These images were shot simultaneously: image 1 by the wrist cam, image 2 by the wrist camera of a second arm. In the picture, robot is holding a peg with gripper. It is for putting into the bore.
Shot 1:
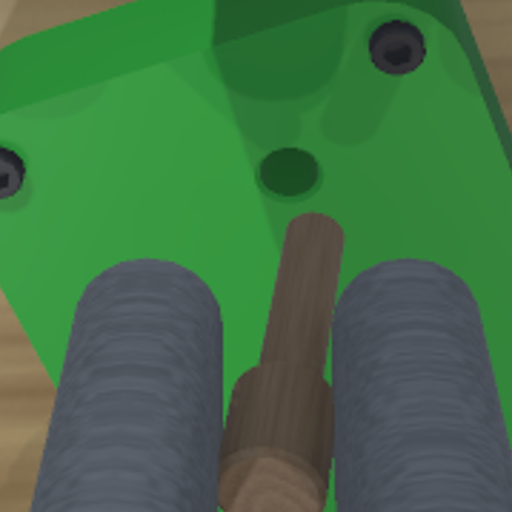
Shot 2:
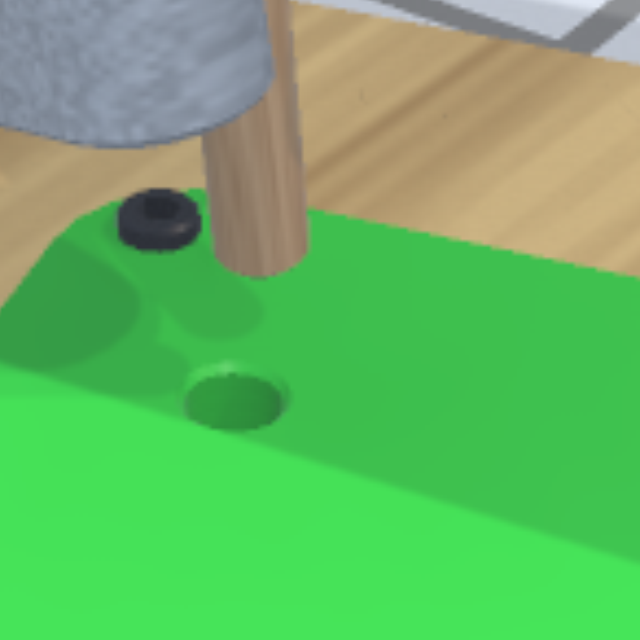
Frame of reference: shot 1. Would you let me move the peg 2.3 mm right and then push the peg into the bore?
No. That move goes the wrong way. Swing the peg's tail end 7.7° right, pivoting on its tip. Move the peg 2.3 mm left. Then push it straight in.

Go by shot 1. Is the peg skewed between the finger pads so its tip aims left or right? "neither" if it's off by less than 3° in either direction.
right
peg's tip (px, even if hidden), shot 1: (315, 231)
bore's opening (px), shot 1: (289, 175)
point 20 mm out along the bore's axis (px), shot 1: (291, 322)
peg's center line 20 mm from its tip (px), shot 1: (286, 393)
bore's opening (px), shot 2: (233, 396)
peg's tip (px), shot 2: (262, 254)
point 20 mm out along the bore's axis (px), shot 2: (237, 85)
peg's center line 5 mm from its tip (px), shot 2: (255, 182)
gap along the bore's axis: 8.3 mm
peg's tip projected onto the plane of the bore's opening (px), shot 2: (259, 377)
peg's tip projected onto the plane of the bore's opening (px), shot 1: (314, 174)

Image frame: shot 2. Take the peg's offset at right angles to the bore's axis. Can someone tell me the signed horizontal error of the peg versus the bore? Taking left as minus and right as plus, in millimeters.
+1.4 mm

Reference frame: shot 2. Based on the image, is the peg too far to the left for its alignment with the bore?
No
